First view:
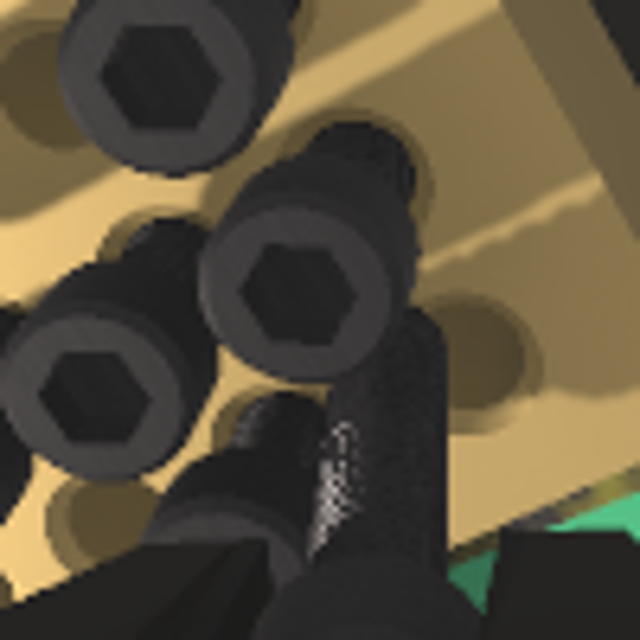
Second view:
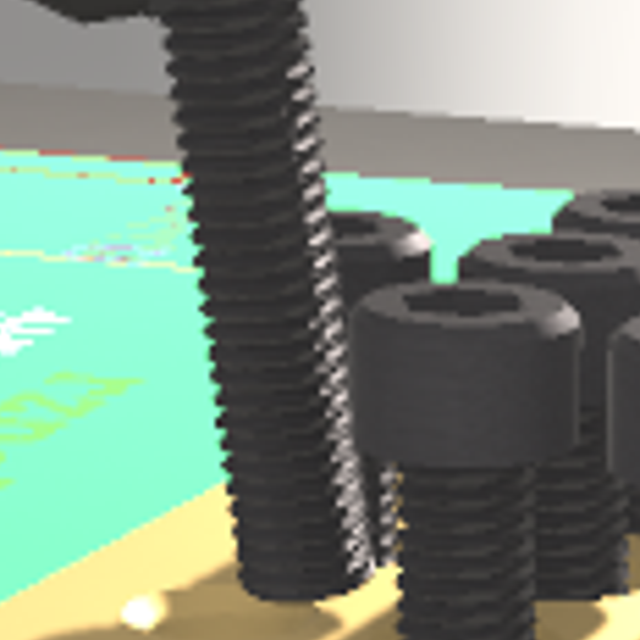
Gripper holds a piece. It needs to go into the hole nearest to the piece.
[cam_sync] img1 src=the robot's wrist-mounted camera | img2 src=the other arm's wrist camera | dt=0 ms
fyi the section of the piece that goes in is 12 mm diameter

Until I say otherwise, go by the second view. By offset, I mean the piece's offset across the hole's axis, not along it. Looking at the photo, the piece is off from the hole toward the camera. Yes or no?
No

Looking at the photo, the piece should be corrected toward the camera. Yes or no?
Yes

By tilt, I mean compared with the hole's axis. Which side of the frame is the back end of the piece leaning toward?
Left

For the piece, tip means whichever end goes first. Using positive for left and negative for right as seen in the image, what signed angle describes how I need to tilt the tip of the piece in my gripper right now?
6.0°

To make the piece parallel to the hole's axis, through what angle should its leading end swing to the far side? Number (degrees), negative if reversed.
-4.3

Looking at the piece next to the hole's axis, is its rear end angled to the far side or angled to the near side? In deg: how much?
Near side, 4.3 degrees
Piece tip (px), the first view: [390, 350]
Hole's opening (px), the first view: [464, 365]
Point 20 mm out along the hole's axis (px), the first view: [438, 454]
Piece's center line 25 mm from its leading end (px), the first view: [383, 464]
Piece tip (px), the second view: [308, 579]
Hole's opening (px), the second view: [222, 612]
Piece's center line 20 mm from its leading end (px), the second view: [277, 349]
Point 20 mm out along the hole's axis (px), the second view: [214, 375]
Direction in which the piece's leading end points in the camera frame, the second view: [0.06, 0.87, 0.49]
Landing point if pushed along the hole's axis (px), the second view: [309, 603]
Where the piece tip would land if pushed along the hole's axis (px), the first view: [393, 341]

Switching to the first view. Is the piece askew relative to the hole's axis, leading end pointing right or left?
Left

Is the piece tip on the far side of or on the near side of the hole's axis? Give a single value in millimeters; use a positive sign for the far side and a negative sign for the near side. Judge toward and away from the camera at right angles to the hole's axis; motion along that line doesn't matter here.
0
